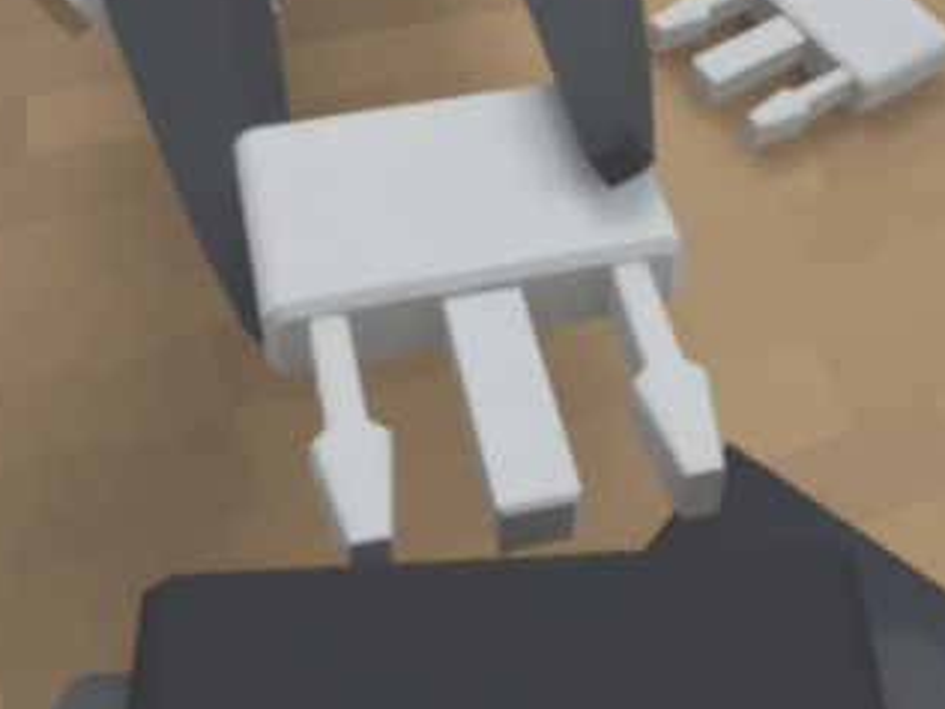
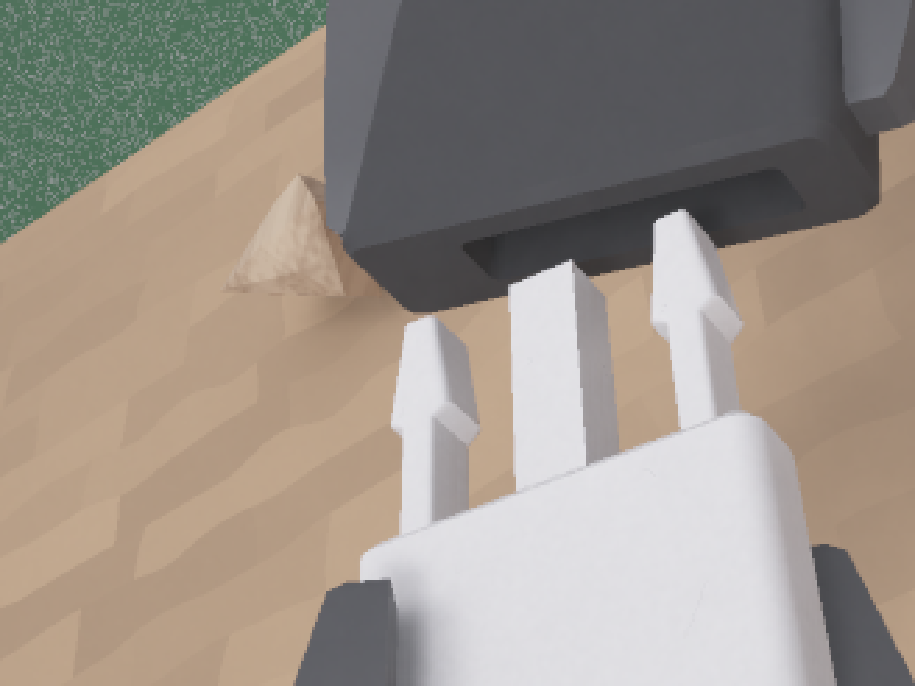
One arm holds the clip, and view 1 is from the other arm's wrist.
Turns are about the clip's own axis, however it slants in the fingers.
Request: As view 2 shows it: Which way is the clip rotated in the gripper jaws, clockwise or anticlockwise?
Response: Anticlockwise
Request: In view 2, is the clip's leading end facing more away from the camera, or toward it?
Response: Away
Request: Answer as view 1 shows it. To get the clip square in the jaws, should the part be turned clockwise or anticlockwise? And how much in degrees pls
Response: Anticlockwise, 28°
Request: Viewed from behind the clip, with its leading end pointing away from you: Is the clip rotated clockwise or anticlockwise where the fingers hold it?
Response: Anticlockwise
